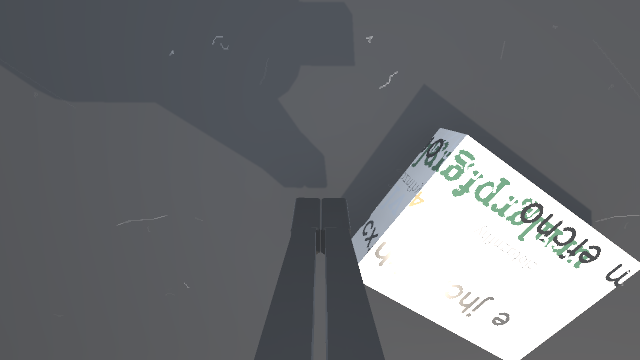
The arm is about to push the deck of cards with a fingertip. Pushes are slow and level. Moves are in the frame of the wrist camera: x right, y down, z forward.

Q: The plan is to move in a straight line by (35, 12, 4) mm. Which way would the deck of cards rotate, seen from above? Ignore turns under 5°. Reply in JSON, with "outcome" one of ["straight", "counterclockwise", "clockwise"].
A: {"outcome": "straight"}

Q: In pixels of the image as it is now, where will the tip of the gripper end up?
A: (406, 238)

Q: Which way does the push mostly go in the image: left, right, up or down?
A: right

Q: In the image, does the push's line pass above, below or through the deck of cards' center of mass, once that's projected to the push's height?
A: Through it
